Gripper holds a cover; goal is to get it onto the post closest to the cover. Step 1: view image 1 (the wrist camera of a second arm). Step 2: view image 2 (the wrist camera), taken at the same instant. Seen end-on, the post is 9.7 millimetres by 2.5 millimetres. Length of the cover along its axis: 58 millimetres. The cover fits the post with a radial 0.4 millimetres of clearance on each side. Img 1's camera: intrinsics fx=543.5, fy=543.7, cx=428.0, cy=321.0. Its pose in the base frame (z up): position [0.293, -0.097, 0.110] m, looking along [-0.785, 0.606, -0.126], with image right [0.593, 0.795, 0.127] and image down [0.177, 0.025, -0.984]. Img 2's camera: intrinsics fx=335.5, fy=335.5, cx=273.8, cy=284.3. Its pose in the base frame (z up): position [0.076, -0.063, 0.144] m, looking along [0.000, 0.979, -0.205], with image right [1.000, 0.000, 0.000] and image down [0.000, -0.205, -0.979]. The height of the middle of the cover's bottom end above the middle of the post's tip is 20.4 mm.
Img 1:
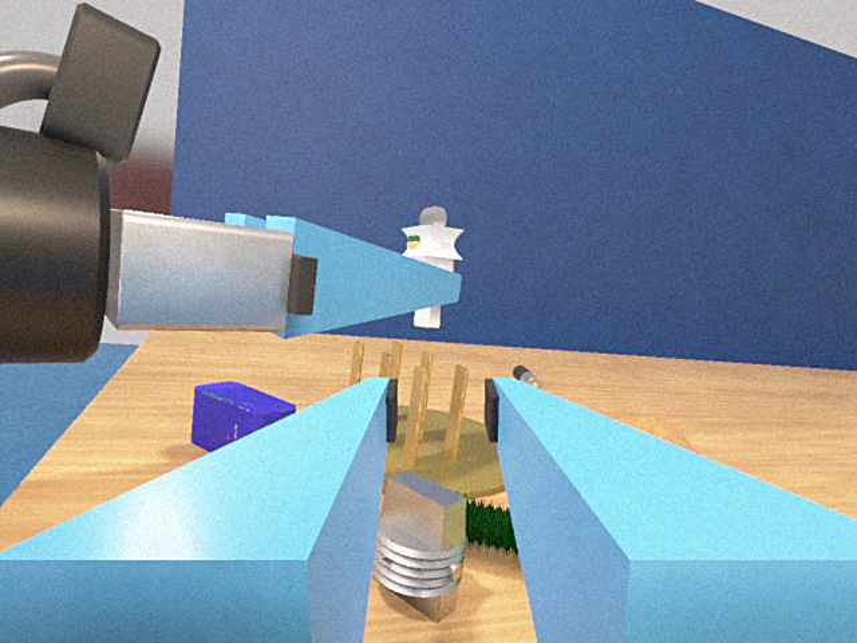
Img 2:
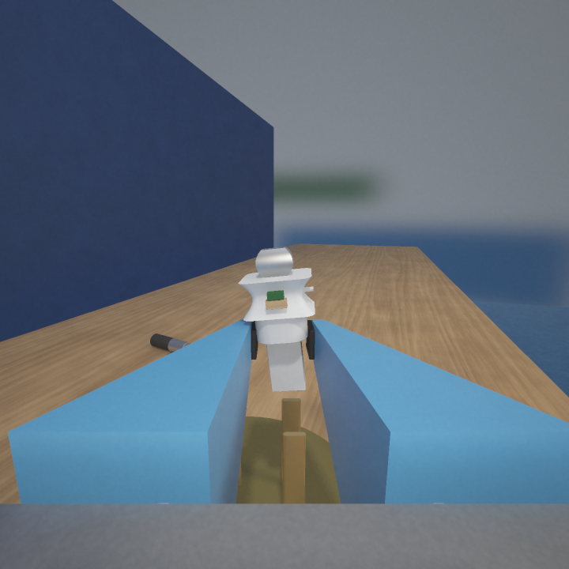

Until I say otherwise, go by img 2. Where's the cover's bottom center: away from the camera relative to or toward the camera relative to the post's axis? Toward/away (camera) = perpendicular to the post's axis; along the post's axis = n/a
Away
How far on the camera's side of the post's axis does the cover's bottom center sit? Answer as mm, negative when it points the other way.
-1.8
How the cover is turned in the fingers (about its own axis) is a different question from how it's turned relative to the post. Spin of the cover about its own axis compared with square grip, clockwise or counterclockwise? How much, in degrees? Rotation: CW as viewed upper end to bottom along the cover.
Clockwise, 6°
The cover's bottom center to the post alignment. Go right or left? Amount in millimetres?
Right, 2.5 mm
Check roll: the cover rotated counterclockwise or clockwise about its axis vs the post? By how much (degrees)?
Clockwise, 6°
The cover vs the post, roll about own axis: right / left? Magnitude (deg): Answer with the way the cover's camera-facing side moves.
Left, 6°
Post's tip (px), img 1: (421, 368)
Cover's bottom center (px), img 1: (426, 326)
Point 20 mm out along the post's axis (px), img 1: (426, 328)
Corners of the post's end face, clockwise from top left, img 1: (413, 366), (417, 365), (428, 370), (424, 370)
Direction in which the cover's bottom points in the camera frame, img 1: [-0.06, 1.00, 0.04]
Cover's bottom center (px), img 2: (289, 387)
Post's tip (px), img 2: (294, 433)
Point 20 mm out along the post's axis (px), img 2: (295, 390)
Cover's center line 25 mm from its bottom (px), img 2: (282, 330)
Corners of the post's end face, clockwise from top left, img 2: (283, 432), (305, 432), (306, 435), (283, 435)
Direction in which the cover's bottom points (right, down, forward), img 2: [0.11, 0.97, 0.20]
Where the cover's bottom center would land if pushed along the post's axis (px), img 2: (288, 431)
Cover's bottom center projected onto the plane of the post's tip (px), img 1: (421, 367)
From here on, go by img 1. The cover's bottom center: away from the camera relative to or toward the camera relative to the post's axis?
Away
